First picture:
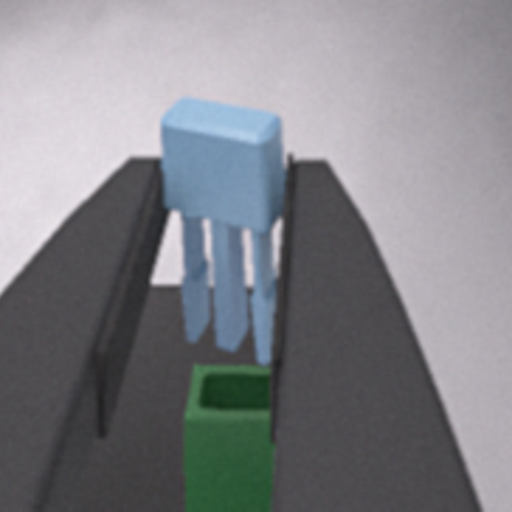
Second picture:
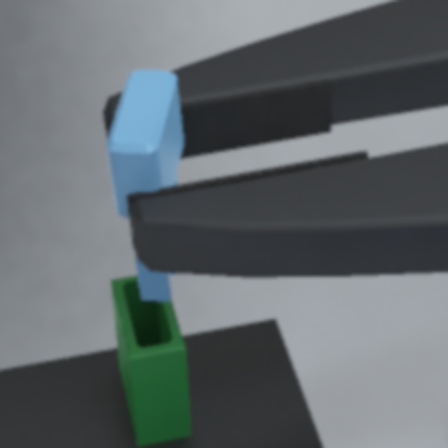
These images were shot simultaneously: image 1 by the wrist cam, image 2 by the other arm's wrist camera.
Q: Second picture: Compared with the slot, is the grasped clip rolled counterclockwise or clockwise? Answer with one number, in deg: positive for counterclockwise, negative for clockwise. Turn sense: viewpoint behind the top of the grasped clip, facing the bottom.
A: -21
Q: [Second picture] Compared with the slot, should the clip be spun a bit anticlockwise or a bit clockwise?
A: anticlockwise
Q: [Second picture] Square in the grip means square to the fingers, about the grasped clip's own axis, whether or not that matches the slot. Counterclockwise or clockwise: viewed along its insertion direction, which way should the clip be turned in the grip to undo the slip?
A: It should be turned counterclockwise in the grip.
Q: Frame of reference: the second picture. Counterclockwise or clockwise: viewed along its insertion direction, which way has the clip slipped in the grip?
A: It has slipped clockwise in the grip.
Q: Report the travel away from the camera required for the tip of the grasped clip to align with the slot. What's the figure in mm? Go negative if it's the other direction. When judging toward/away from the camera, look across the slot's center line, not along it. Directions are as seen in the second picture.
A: 2
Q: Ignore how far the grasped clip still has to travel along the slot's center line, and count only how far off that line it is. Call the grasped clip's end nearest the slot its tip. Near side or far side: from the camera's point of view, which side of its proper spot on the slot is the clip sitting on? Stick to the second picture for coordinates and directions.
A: Near side
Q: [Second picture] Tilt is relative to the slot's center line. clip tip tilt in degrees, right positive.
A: 2
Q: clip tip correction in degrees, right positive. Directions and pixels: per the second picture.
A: -2
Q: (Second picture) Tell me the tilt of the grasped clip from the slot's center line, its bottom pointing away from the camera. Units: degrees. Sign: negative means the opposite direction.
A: 4
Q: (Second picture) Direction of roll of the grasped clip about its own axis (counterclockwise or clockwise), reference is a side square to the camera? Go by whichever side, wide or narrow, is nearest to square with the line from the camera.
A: clockwise
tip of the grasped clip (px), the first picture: (233, 339)
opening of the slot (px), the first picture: (252, 391)
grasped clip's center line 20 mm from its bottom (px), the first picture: (226, 218)
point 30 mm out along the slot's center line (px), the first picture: (250, 221)
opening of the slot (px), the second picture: (147, 311)
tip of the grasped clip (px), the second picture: (163, 269)
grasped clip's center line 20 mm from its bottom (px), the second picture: (152, 186)
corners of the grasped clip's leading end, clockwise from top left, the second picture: (156, 239), (184, 240), (170, 301), (141, 299)
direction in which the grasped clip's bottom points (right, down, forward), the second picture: [0.00, 0.74, 0.67]
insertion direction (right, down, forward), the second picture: [-0.04, 0.79, 0.62]
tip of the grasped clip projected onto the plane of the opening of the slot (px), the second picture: (167, 318)
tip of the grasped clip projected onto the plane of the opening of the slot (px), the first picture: (233, 409)
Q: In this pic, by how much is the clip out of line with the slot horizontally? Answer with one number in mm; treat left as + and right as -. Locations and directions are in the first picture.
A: +3 mm
